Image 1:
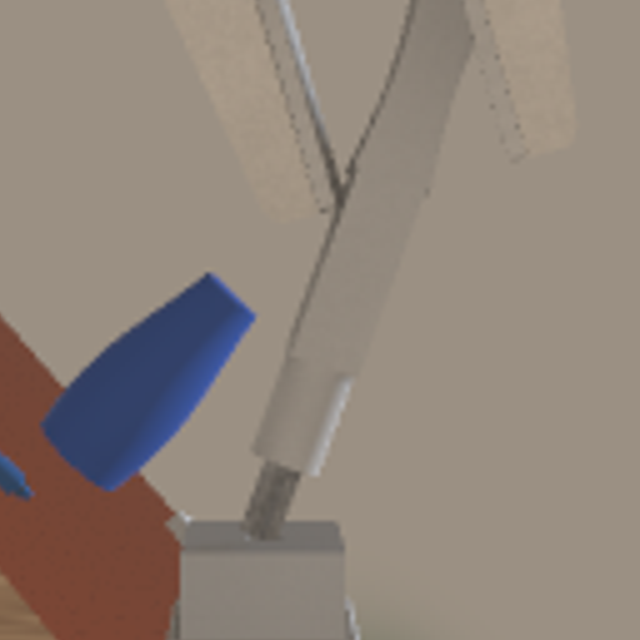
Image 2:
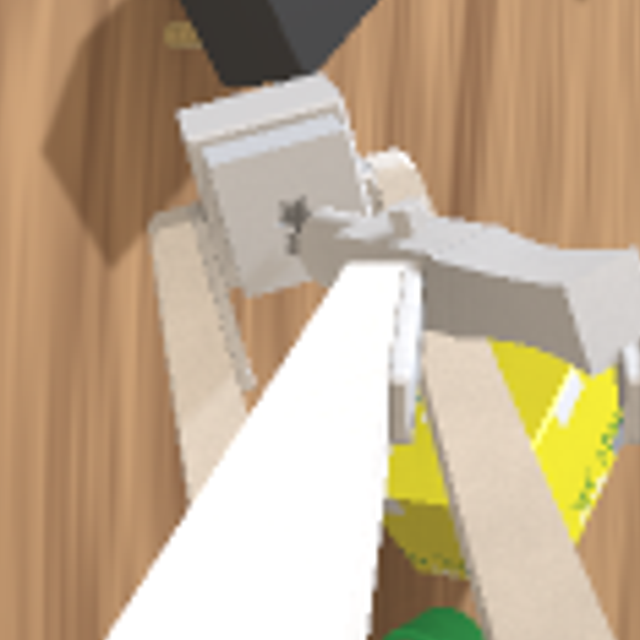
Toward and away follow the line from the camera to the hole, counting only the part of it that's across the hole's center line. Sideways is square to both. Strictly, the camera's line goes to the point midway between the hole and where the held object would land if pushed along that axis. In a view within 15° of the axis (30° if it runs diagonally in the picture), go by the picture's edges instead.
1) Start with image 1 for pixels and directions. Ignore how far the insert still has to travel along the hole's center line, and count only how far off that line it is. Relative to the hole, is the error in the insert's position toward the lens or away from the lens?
Toward the lens
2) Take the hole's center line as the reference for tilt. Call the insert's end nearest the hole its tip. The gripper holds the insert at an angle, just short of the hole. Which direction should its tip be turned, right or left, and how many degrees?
Right, 20 degrees
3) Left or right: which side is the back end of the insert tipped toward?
Right
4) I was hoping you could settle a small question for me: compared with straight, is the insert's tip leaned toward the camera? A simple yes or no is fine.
Yes
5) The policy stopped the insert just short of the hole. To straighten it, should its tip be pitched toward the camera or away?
Its tip should be pitched away from the camera.
